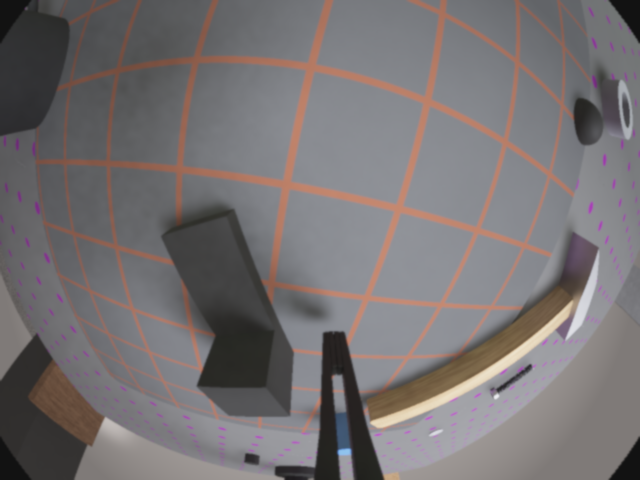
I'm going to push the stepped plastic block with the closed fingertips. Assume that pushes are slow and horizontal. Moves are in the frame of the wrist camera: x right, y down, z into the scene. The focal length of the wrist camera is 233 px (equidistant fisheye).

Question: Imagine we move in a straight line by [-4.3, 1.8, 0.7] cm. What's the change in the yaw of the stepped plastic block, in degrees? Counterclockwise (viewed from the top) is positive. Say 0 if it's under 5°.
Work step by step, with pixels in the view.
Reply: The push goes from [333, 335] to [256, 357].
In the view, it goes mostly left.
The center of mass is at [242, 345]. Projected to the push's height, it's at [244, 337].
The push's line passes below the center of mass.
Pushing left, below the center of mass, turns it clockwise.
Answer: -27

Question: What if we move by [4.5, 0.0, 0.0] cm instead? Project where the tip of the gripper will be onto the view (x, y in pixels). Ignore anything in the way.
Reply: [416, 330]

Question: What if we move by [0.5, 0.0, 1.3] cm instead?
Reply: [341, 326]

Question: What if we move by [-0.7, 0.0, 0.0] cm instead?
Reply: [319, 335]

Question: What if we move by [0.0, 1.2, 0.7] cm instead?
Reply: [332, 350]

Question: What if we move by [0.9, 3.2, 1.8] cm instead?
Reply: [345, 368]
